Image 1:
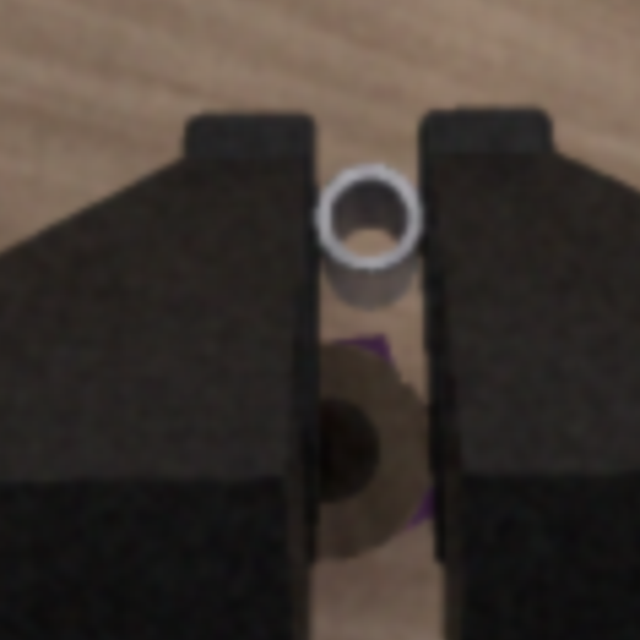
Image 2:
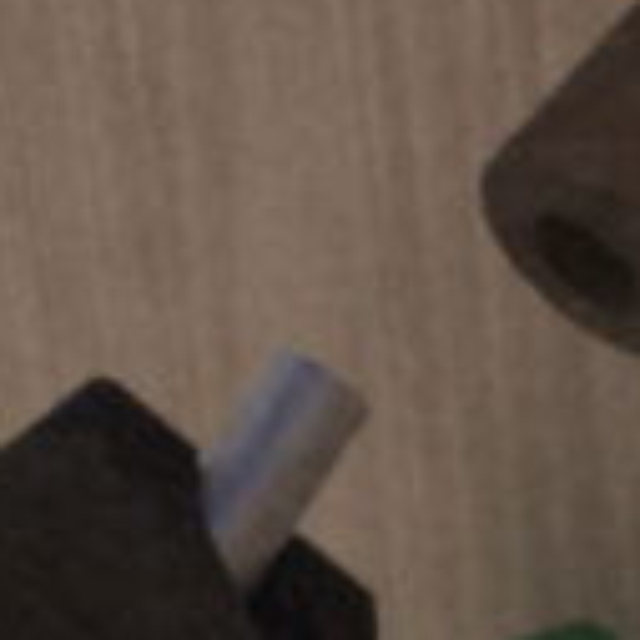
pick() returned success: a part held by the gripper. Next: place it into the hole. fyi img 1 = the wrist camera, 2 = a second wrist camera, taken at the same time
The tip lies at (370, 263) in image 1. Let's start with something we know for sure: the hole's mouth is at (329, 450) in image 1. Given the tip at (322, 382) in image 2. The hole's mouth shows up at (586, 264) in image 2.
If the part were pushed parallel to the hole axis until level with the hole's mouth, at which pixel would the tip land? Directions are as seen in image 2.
(451, 242)
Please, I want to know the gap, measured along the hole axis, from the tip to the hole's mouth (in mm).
11.2 mm
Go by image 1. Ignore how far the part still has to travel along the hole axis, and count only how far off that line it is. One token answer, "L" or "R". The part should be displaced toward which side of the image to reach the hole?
L
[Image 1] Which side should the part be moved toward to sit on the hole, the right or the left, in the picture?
left
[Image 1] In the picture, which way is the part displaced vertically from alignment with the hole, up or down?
Up
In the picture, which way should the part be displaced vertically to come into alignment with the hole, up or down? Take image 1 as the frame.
Down
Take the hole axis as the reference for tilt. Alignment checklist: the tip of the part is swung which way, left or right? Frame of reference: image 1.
right
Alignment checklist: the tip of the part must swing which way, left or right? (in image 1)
left
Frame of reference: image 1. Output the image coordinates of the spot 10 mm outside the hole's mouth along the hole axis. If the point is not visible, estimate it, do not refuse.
(351, 444)
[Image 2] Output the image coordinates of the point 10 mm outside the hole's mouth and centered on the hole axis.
(466, 400)
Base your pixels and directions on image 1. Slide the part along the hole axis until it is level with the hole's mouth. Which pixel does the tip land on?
(344, 282)
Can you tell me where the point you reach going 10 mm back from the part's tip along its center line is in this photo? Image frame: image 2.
(220, 535)
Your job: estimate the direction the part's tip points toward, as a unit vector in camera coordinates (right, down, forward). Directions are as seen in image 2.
[0.54, -0.78, 0.32]
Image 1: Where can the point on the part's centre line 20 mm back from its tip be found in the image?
(369, 222)
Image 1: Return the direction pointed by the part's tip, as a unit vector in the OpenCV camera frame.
[0.03, 0.18, 0.98]
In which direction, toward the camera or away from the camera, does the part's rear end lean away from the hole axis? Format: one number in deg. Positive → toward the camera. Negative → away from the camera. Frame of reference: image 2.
-4
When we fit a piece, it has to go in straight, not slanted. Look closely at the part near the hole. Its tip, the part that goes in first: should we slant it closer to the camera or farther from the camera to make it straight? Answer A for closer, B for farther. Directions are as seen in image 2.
B
